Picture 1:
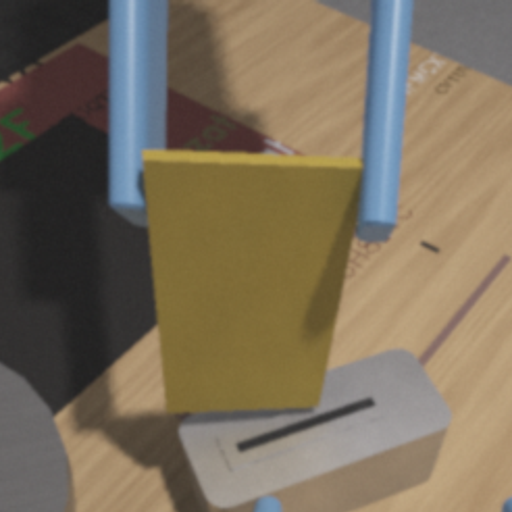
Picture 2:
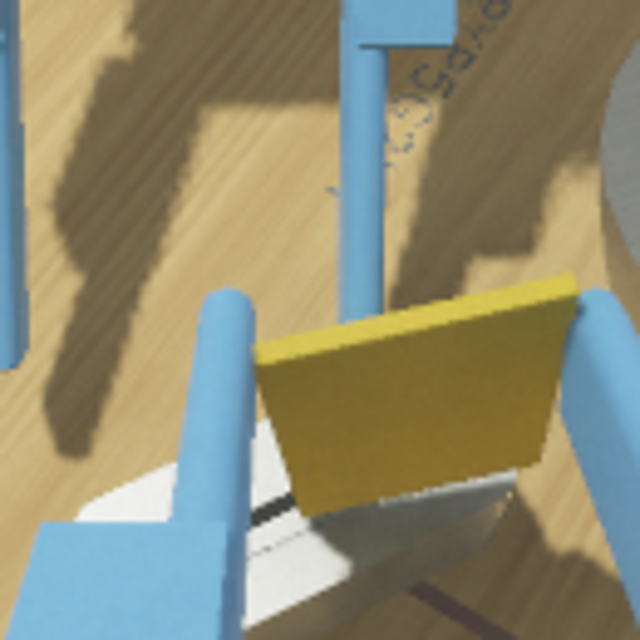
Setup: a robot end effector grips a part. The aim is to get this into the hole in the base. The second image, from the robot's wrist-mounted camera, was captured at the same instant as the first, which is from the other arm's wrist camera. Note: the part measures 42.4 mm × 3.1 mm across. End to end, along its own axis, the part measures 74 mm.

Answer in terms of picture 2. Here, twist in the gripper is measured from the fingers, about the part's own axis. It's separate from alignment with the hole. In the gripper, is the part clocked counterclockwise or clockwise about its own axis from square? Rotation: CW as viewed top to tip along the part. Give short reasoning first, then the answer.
Across its tip, its midline runs from [299, 510] to [537, 456]
Square in the fingers, that would run from [297, 486] to [541, 480]
So it's rolled about 12° counterclockwise
Answer: Counterclockwise

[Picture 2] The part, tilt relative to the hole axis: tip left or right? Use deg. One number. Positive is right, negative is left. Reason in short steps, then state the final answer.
Tip at [418, 483]
50 mm back along its center line: [415, 384]
If it were straight, that would be at [446, 365]
The difference has a component of 28.9 px left
At about 7.08 px/mm, that's 28.9 / 7.08 = 4.1 mm
Its top leans asin(4.1 / 50) = 5° that way, so its tip points right
Answer: 5

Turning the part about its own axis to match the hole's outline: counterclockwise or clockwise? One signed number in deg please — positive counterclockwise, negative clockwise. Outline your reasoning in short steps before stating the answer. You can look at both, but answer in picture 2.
Across its tip, its midline runs from [299, 510] to [537, 456]
Matched to the hole, that would run from [310, 540] to [524, 427]
So it's rolled about 15° clockwise
Answer: 15

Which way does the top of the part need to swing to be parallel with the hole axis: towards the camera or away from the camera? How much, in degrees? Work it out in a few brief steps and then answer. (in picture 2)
If it were straight, the part would be seen about 20° from end-on
It's seen about 16° from end-on
Its top leans 20 - 16 = 4° towards the camera, so its tip points away from the camera
Answer: Away, 4°
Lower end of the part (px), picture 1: [243, 406]
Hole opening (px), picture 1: [307, 424]
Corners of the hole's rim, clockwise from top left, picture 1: [235, 443], [371, 396], [376, 405], [239, 453]
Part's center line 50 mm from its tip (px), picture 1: [252, 261]
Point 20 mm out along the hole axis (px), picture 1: [308, 380]
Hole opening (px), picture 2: [314, 489]
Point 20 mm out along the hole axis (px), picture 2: [316, 448]
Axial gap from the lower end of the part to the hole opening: 5.6 mm
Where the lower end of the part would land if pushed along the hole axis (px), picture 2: [416, 494]
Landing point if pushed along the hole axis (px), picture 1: [245, 417]
